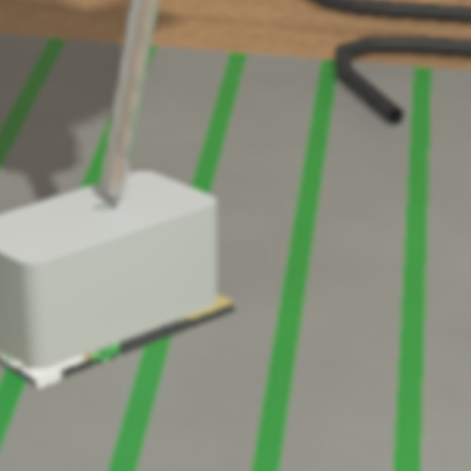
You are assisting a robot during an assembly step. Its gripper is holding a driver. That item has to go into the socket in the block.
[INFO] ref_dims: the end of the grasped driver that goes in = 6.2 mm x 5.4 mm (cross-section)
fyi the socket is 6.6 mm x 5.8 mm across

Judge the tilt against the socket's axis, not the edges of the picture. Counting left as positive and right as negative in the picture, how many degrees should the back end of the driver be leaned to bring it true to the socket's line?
12°
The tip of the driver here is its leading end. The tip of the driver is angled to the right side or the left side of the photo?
It is angled to the left side.
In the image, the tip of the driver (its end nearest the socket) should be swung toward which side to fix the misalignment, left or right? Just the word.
right
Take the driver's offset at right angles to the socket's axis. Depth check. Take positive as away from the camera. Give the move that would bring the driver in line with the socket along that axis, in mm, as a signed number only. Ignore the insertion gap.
-3.9
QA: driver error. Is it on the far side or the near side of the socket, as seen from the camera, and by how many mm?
Far side, 3.9 mm
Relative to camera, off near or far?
Far
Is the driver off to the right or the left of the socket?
It's off to the right.
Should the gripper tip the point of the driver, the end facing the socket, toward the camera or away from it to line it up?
Away from it
